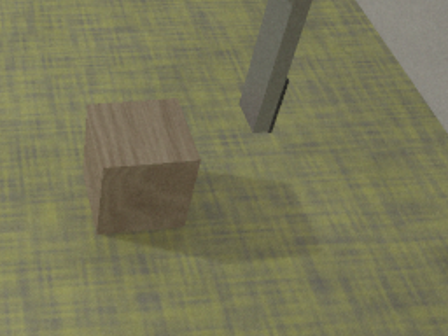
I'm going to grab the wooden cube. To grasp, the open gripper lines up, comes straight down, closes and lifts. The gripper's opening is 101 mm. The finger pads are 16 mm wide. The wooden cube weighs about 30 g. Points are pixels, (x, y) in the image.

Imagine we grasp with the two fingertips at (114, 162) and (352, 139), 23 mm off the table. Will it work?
No.
